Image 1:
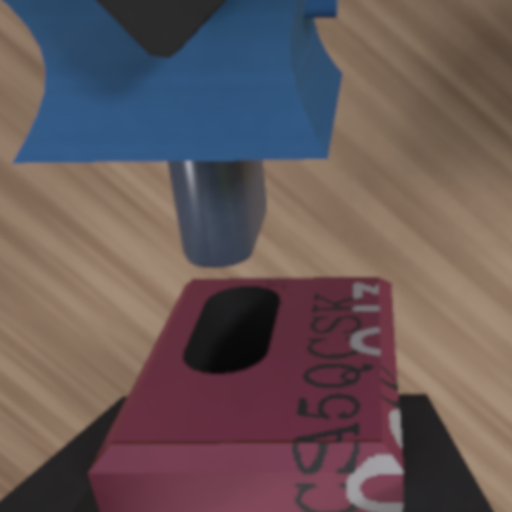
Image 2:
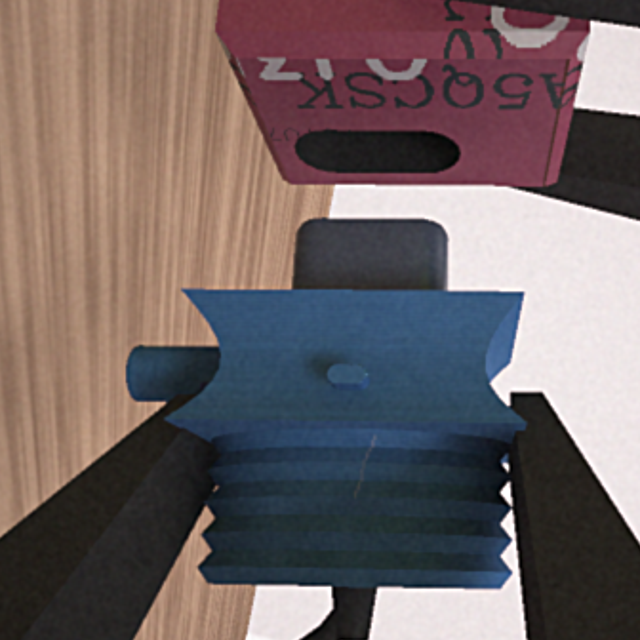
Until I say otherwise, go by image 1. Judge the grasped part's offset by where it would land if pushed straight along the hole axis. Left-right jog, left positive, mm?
0.8 mm
